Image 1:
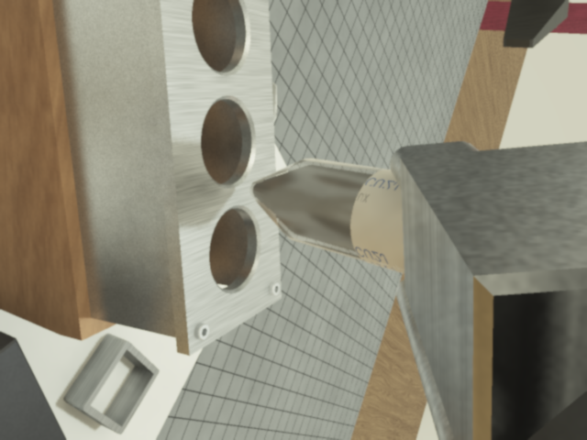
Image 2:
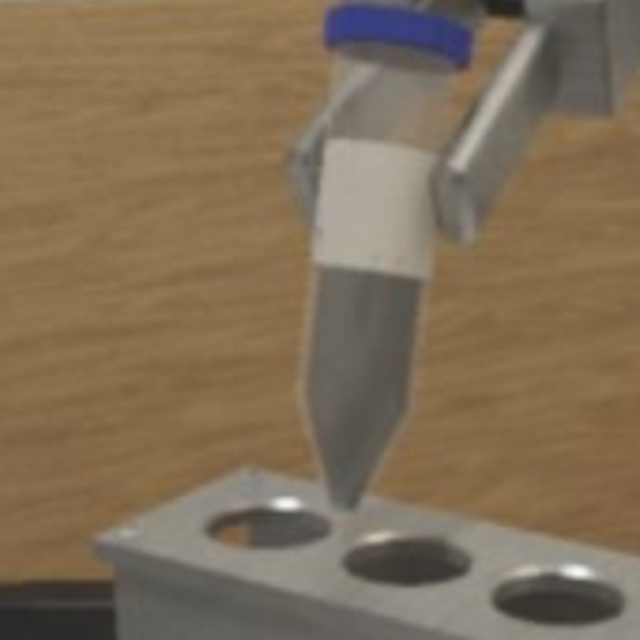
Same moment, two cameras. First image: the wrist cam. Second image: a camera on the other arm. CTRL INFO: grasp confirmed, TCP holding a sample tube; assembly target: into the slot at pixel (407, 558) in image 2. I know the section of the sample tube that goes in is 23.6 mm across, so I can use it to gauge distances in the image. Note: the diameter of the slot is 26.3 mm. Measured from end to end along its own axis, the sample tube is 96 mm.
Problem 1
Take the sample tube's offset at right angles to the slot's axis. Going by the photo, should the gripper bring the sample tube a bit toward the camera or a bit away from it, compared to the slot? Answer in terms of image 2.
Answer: A bit toward the camera, 6 mm.
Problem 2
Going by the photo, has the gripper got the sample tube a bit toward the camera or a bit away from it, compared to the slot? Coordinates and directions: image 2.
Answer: A bit away from the camera, 6 mm.
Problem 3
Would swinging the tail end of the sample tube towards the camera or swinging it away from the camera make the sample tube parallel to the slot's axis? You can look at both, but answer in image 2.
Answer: towards
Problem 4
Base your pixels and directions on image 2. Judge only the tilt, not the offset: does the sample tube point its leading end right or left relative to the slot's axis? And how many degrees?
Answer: 6° left
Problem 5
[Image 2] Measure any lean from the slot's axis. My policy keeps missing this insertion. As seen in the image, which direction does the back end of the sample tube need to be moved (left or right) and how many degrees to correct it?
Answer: Left, 6 degrees
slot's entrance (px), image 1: (230, 142)
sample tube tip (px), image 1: (257, 189)
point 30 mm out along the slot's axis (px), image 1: (317, 143)
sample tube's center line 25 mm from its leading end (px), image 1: (316, 202)
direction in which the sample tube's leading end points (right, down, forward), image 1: [-0.69, -0.18, 0.70]
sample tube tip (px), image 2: (343, 509)
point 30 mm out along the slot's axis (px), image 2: (409, 415)
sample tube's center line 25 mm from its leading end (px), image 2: (357, 386)
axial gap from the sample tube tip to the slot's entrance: 8 mm
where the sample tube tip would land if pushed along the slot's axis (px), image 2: (343, 545)
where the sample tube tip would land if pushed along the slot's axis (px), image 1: (236, 188)
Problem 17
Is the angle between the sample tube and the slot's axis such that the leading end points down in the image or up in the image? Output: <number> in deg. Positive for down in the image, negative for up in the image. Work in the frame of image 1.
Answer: -5
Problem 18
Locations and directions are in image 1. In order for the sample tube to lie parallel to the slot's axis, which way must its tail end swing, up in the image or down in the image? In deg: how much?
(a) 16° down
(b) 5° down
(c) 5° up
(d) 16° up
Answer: c
